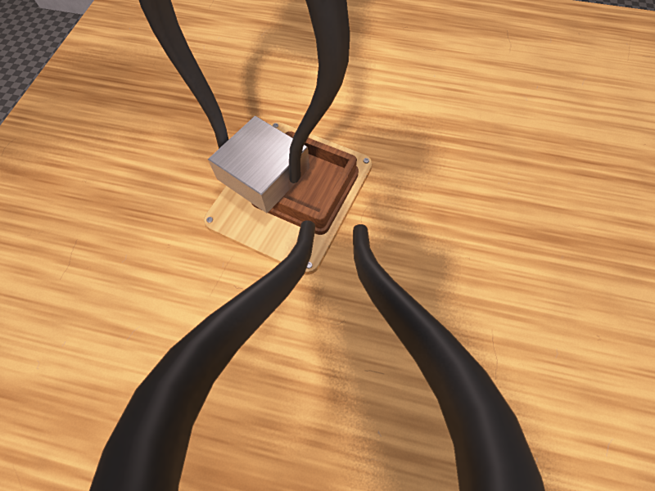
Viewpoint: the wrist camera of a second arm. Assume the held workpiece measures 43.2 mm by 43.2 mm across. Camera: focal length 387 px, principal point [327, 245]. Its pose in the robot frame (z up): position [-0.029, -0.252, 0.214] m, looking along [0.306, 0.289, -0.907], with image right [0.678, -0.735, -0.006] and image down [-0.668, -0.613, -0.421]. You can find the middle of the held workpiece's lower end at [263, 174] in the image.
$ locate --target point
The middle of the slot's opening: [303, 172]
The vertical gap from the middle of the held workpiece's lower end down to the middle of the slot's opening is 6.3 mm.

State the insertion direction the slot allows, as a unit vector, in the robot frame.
[0.00, 0.00, -1.00]
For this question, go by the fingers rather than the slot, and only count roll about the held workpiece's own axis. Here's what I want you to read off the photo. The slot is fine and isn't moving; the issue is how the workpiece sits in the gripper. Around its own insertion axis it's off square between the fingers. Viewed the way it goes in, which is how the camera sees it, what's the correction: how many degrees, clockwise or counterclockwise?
11.0 degrees counterclockwise
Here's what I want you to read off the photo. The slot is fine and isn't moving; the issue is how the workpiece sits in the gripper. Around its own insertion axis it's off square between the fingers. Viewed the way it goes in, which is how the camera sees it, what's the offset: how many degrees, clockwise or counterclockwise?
11.0 degrees clockwise
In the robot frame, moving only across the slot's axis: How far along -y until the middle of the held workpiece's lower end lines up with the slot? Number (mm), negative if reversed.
+15.3
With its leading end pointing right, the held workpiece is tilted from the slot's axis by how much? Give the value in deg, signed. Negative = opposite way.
+0.4
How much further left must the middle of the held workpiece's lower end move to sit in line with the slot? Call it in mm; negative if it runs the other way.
-26.6
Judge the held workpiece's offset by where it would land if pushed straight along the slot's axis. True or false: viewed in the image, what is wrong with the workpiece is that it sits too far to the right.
False
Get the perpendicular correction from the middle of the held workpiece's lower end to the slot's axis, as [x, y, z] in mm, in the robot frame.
[21.8, -15.3, 0.0]
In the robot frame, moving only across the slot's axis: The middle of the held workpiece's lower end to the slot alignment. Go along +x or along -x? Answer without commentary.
+x
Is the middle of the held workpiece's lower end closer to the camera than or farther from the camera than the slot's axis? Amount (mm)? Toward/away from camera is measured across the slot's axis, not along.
Closer, 0.5 mm
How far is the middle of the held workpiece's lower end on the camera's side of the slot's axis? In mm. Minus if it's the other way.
+0.5
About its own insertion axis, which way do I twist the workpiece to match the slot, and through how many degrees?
Counterclockwise, through 11.0 degrees.
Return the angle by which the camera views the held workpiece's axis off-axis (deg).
37.0°
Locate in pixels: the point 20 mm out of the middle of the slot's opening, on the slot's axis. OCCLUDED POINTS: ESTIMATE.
[302, 153]
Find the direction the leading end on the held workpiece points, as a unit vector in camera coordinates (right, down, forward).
[0.01, 0.43, 0.90]
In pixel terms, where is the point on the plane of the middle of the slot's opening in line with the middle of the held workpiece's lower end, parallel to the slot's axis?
[265, 179]
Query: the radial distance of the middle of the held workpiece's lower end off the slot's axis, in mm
26.6 mm
